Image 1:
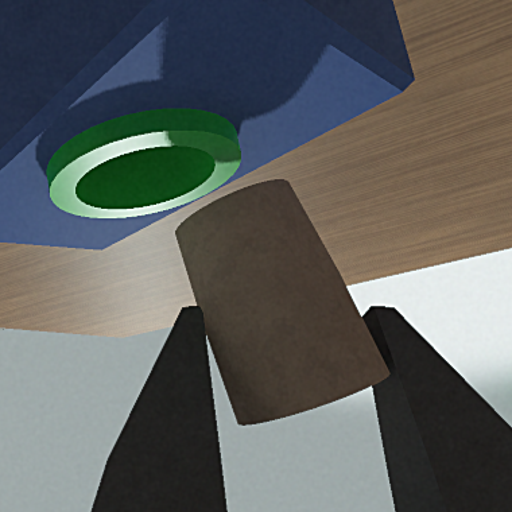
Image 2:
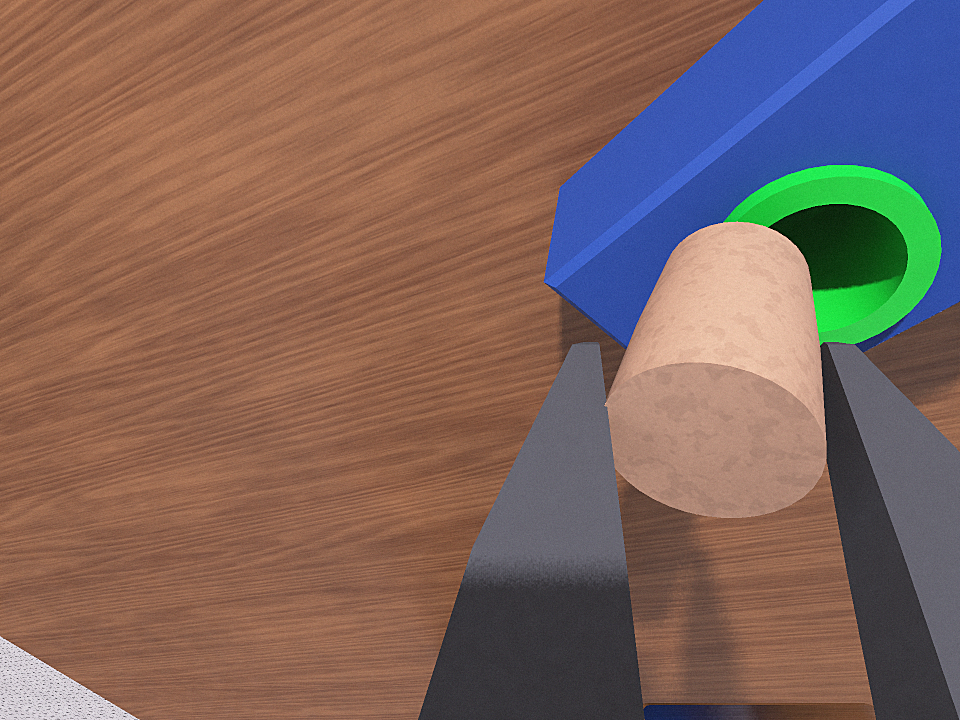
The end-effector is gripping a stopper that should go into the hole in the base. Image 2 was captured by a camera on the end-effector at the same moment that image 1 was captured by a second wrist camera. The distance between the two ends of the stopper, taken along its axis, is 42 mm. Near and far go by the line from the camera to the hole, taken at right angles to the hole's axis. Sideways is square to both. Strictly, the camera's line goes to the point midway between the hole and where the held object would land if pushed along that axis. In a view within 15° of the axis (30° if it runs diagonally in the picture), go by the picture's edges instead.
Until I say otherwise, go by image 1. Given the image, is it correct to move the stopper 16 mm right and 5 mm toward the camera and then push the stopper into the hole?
No. That move goes the wrong way. Swing the stopper's tail end 10.4° left and 2.8° toward the camera, pivoting on its leading end. Shift the stopper 16 mm left and 5 mm toward the camera. Then slide it straight in.
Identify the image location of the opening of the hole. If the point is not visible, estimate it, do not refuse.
[144, 181]
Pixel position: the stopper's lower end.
[231, 210]
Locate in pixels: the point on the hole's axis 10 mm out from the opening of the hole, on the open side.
[153, 226]
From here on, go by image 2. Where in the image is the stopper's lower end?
[734, 283]
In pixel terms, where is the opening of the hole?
[819, 273]
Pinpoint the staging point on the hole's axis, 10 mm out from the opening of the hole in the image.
[829, 304]
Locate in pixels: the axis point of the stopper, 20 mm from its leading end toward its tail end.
[722, 350]
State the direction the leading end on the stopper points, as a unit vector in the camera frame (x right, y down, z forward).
[0.35, -0.63, 0.70]
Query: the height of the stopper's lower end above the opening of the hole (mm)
9
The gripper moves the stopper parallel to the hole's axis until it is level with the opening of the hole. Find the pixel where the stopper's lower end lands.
[729, 257]
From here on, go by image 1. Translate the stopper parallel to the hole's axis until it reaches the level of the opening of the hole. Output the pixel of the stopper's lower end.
[222, 172]
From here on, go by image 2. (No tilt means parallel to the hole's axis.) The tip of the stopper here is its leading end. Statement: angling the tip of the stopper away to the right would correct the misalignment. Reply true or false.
false
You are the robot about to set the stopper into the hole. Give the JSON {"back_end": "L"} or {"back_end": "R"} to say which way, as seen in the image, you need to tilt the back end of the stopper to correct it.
{"back_end": "R"}
